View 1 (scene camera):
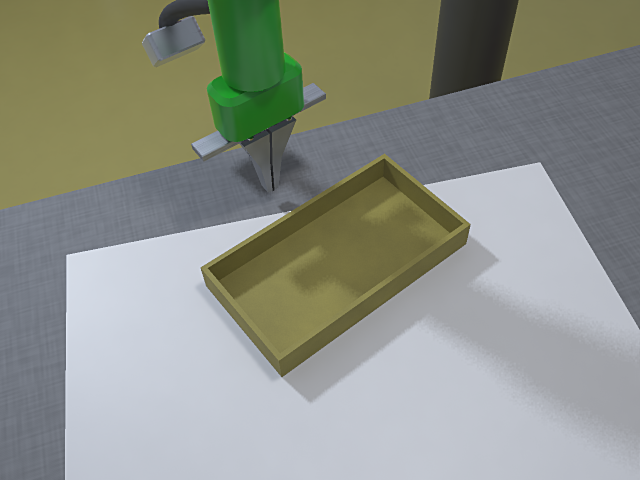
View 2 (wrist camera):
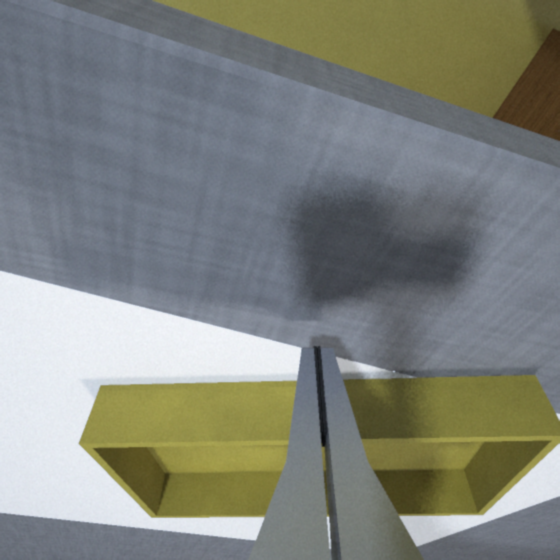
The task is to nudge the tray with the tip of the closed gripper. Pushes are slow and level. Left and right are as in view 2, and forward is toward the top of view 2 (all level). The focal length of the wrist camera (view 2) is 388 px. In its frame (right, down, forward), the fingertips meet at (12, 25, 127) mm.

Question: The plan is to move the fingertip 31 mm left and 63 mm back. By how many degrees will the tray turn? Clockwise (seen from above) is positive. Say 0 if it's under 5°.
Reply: -15

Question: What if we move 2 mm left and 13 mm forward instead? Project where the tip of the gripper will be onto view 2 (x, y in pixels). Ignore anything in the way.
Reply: (311, 329)

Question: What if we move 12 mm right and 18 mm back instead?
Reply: (347, 383)
